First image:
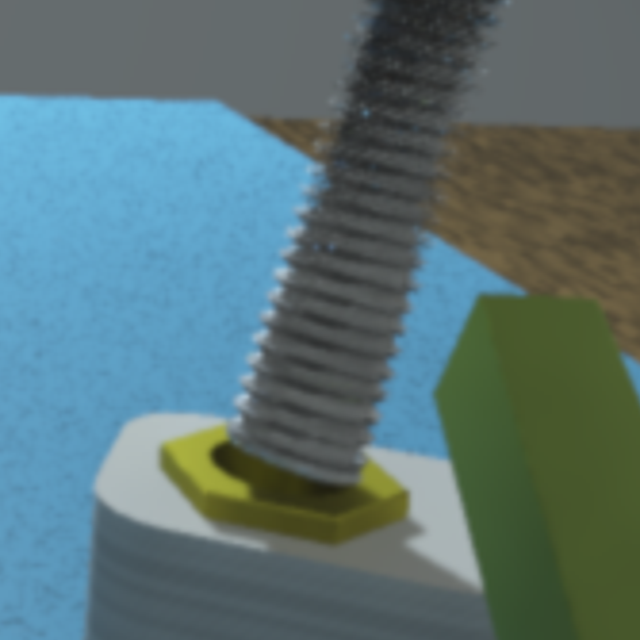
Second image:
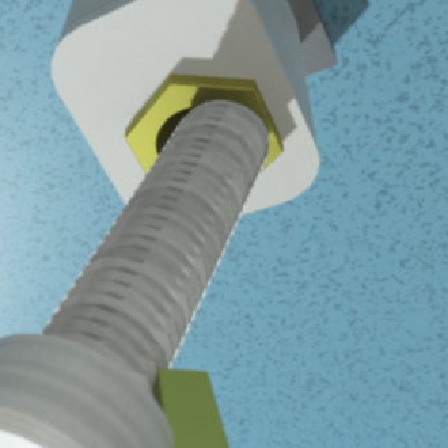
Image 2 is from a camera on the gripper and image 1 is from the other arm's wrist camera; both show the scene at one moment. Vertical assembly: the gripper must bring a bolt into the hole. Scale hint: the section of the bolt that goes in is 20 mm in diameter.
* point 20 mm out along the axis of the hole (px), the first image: (294, 332)
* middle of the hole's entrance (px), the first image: (282, 465)
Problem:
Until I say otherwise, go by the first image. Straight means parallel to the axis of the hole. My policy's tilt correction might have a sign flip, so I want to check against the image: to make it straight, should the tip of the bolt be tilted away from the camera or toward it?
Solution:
The tip should be tilted away from the camera.
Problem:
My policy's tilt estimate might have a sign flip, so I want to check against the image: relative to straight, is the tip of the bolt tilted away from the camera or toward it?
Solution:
The tip is tilted toward the camera.
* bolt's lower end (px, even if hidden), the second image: (223, 139)
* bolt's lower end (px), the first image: (291, 457)
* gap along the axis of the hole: 3.5 mm
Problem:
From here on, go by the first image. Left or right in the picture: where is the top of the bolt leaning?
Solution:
Right
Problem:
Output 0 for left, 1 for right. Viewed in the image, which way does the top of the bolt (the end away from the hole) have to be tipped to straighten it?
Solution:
0
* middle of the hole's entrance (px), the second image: (202, 144)
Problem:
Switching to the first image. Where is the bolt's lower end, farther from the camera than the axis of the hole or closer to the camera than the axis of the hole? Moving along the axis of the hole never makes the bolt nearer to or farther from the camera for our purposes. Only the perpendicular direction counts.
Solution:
closer
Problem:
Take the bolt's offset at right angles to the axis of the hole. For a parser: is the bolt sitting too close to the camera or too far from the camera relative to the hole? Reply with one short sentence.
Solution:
It is too close to the camera.
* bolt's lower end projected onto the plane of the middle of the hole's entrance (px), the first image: (289, 481)
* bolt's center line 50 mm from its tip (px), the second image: (151, 269)
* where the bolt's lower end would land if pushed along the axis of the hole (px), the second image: (223, 131)
